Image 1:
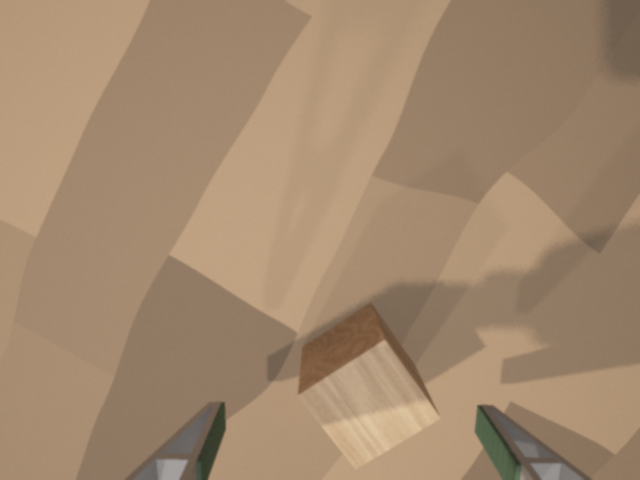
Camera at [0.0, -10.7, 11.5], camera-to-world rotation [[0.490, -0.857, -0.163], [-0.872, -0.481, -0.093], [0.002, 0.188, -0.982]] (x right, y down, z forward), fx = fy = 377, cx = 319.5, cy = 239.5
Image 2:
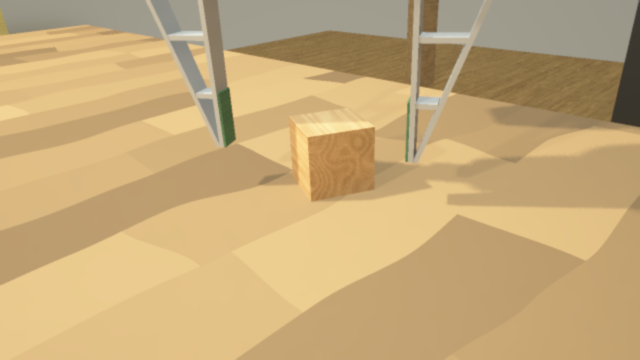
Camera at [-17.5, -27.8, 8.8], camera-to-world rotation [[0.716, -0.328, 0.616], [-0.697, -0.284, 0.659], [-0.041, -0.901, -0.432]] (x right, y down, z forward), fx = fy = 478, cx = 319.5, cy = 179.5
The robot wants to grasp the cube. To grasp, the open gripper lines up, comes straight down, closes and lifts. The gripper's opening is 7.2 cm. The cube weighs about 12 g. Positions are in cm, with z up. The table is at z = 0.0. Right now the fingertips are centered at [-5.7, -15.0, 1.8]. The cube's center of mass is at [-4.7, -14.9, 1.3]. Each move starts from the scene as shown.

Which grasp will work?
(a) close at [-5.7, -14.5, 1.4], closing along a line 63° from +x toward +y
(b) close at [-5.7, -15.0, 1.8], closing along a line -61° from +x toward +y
(a)

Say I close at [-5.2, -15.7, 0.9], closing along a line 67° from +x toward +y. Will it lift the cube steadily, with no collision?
Yes.

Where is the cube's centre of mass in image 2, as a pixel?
[330, 152]

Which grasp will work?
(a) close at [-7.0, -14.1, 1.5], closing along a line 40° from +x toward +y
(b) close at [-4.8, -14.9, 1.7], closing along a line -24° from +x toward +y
(b)

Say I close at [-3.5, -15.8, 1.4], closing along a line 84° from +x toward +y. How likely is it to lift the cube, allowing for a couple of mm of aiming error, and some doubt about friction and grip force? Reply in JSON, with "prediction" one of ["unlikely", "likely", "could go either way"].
{"prediction": "could go either way"}

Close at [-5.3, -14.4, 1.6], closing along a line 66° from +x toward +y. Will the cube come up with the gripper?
Yes.

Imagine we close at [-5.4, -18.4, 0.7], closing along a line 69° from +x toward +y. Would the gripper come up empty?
Yes

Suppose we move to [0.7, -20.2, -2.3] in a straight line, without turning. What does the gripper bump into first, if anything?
The cube

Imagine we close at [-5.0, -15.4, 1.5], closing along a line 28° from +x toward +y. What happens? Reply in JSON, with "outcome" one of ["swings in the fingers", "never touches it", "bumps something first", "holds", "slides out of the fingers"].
{"outcome": "holds"}

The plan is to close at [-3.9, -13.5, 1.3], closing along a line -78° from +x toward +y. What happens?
It slips out as the fingers close.

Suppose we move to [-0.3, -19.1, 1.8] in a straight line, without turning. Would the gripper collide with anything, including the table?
Yes

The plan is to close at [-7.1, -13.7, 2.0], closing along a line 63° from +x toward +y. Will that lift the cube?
No

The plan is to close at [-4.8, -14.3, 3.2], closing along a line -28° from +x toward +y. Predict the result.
The fingers miss it, and close on air.
